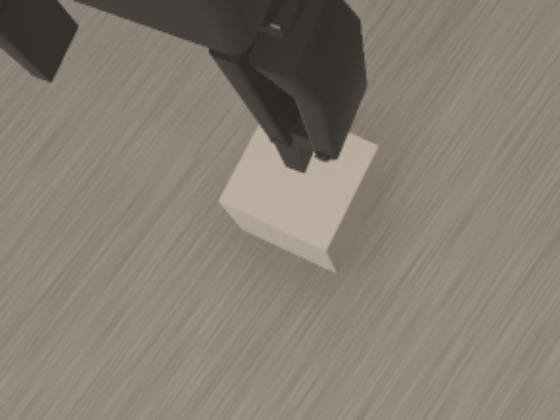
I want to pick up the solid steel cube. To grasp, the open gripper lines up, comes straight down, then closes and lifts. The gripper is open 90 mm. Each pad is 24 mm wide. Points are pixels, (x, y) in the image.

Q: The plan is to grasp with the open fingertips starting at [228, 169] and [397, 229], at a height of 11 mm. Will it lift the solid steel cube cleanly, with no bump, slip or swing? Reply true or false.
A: true
